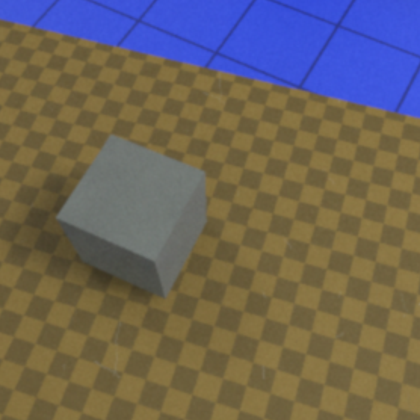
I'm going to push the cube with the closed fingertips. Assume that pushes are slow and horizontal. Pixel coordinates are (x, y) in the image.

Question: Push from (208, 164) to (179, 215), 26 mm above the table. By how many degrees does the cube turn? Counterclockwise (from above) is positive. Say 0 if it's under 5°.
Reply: -20
